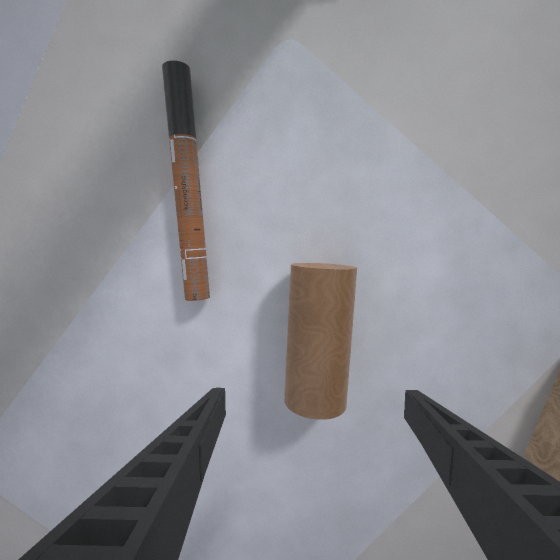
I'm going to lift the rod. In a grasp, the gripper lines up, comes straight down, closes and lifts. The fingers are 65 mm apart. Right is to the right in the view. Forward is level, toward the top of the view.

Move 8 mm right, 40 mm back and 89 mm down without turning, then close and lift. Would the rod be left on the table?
No.

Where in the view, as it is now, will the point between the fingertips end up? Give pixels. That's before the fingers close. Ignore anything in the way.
(314, 388)

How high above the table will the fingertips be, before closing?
11 mm

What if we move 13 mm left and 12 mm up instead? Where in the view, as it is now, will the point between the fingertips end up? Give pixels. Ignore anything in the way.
(276, 422)

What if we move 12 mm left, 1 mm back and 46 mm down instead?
(283, 355)
